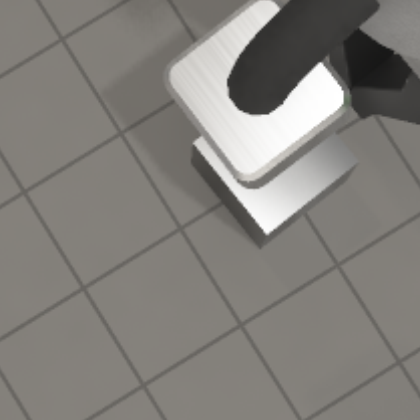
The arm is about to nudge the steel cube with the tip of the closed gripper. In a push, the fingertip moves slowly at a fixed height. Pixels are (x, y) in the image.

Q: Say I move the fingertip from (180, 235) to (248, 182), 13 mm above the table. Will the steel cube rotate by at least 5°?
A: No

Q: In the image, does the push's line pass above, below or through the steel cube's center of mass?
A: Through it

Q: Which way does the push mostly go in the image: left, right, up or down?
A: right
